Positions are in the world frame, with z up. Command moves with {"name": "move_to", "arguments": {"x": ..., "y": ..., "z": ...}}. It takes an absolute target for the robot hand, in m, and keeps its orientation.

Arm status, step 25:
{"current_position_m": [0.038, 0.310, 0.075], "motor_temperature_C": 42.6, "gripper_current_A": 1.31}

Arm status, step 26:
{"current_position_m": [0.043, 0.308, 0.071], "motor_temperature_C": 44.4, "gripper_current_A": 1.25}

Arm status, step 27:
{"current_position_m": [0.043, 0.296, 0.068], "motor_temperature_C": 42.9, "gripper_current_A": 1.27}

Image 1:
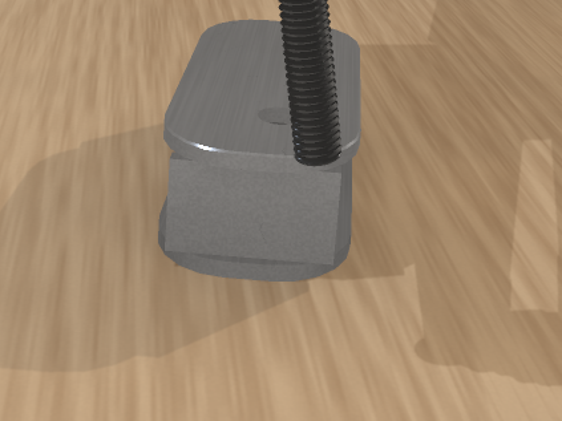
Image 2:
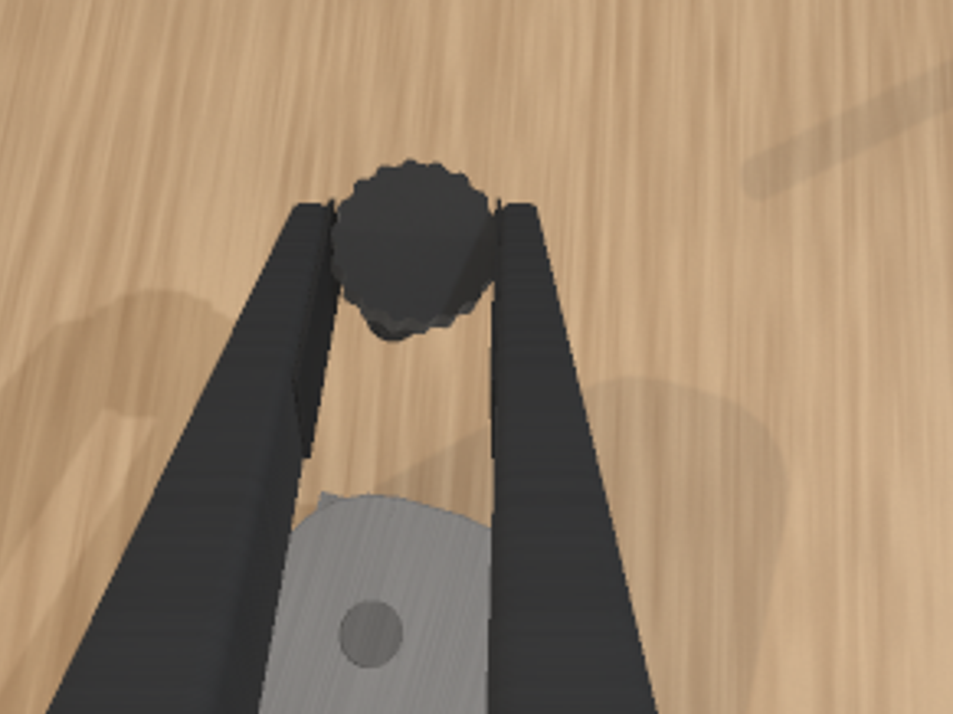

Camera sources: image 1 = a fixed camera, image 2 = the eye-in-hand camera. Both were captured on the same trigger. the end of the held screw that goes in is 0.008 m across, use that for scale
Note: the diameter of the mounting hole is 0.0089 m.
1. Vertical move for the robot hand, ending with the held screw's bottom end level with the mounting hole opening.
{"name": "move_to", "arguments": {"x": 0.043, "y": 0.296, "z": 0.057}}

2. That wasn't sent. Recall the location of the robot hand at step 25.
[0.038, 0.310, 0.075]

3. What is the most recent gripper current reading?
1.27 A

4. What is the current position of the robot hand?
[0.043, 0.296, 0.068]
